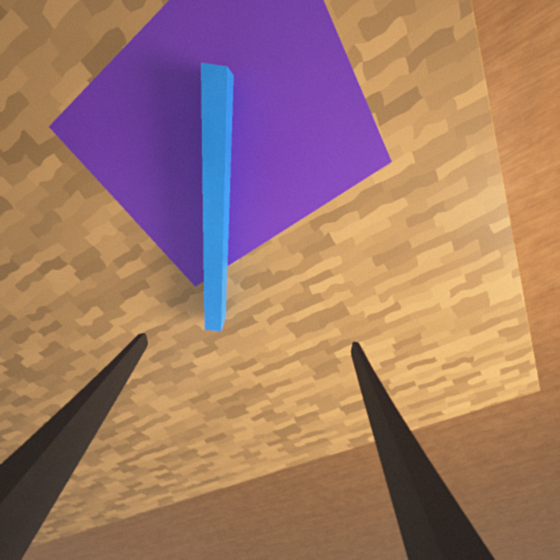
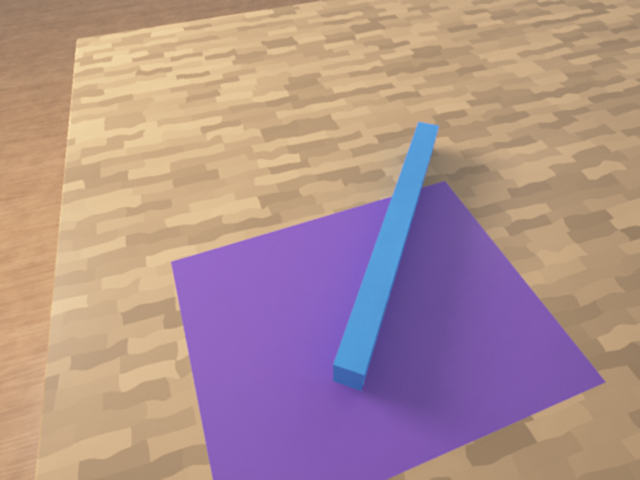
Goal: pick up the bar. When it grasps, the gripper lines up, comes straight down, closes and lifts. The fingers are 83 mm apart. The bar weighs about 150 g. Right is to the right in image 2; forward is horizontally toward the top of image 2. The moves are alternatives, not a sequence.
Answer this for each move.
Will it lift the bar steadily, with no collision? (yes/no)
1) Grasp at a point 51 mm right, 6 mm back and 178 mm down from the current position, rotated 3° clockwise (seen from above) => no
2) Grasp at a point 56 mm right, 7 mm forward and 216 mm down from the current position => no
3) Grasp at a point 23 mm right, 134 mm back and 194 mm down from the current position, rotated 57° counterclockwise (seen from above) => no
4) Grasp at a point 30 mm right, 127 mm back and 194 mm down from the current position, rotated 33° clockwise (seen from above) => no
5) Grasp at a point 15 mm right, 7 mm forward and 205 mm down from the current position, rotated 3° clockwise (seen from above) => no
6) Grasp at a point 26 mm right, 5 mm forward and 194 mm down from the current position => no
